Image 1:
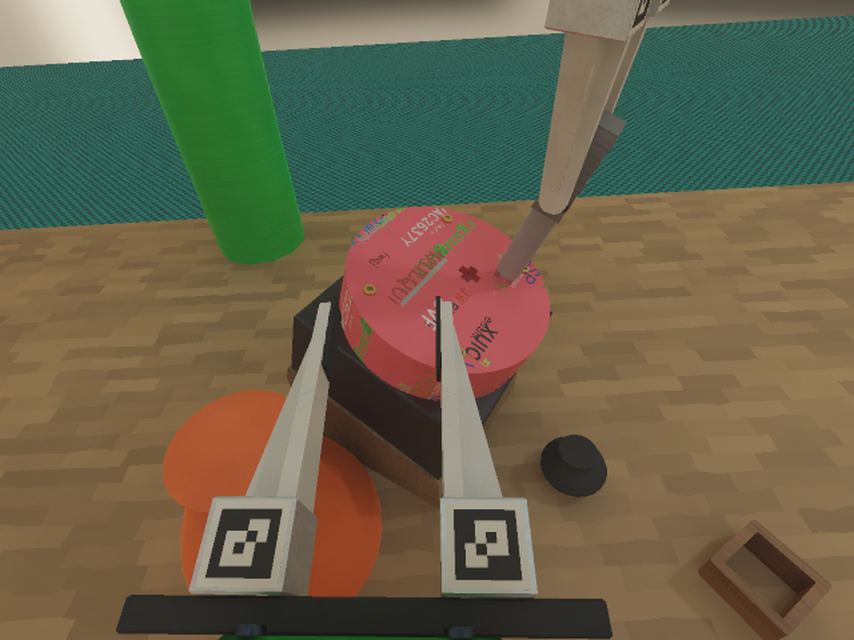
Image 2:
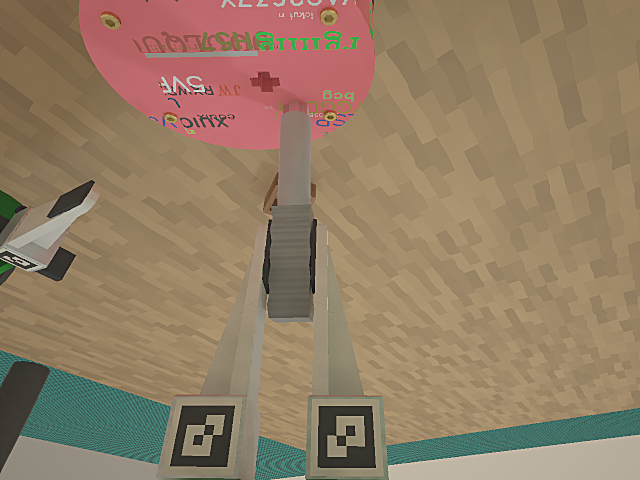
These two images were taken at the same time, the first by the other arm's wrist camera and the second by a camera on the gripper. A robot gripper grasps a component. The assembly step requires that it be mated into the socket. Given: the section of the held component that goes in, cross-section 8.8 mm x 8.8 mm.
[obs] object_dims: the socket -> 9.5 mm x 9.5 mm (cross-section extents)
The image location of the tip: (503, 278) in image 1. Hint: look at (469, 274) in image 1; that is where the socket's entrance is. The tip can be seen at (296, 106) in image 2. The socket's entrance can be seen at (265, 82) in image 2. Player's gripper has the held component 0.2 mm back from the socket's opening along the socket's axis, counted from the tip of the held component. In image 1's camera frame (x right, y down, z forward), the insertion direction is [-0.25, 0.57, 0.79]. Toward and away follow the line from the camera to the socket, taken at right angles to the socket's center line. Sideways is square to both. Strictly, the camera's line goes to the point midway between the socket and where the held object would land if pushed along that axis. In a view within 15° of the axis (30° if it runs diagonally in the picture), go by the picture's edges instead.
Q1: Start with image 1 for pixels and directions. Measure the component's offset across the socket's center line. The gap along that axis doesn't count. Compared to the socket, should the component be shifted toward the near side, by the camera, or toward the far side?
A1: Toward the near side, 7.5 mm.
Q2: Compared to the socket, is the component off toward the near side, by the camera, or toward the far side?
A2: Toward the far side, 7.5 mm.
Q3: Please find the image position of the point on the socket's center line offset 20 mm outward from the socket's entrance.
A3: (486, 241)
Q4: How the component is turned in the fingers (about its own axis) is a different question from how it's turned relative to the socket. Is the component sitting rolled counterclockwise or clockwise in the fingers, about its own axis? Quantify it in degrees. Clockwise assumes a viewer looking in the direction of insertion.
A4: 3° counterclockwise
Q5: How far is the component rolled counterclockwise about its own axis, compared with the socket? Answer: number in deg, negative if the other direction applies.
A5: 3
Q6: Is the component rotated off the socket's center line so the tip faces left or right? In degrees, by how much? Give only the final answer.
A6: 1° left
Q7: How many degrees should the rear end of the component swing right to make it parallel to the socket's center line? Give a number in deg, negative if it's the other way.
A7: -1
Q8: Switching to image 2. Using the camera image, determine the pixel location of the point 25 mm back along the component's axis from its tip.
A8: (294, 168)
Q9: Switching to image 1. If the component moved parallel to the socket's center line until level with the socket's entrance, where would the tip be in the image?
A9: (502, 278)
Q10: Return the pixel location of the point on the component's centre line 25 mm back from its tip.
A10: (529, 238)
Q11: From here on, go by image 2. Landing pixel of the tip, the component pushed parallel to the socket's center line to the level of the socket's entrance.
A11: (296, 106)
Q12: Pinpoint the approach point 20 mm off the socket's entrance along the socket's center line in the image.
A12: (261, 133)
